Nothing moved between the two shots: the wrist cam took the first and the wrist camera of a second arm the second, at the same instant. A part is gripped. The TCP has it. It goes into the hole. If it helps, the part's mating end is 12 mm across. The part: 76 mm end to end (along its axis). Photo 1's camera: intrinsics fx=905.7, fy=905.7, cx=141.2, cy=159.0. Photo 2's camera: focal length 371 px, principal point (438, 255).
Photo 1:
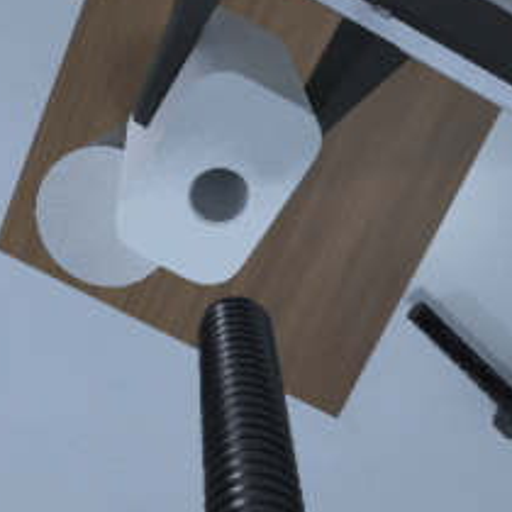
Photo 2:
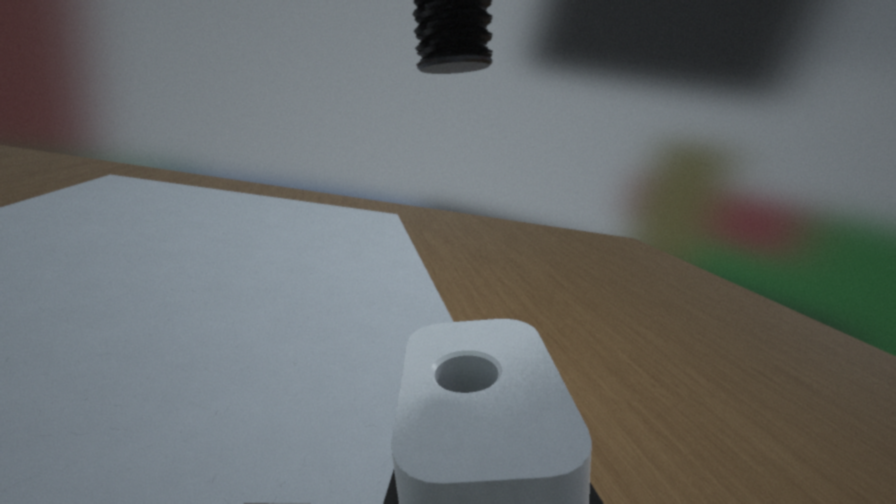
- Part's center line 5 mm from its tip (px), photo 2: (453, 31)
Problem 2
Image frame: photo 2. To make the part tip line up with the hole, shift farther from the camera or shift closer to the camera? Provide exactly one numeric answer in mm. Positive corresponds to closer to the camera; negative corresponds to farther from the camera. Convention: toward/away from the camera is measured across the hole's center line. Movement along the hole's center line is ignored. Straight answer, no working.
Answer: -2.0
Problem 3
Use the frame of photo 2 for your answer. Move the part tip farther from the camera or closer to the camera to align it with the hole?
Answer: Farther
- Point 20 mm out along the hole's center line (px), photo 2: (459, 276)
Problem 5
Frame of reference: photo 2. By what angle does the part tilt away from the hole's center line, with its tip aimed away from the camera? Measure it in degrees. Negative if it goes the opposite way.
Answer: 1.6
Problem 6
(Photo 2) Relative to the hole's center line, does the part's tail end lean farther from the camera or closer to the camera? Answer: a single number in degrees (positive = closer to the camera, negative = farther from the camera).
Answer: 1.6
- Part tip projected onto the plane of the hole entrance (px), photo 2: (473, 375)
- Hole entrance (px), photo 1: (219, 196)
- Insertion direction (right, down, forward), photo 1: [0.03, -0.38, 0.92]
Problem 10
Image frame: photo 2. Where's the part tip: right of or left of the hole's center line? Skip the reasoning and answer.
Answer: Right
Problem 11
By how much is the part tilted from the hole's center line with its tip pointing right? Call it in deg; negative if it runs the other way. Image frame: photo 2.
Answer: -1.5
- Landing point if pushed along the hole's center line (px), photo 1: (219, 186)
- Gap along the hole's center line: 54.8 mm
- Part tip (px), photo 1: (234, 327)
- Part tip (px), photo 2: (454, 68)
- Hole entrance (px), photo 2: (465, 369)
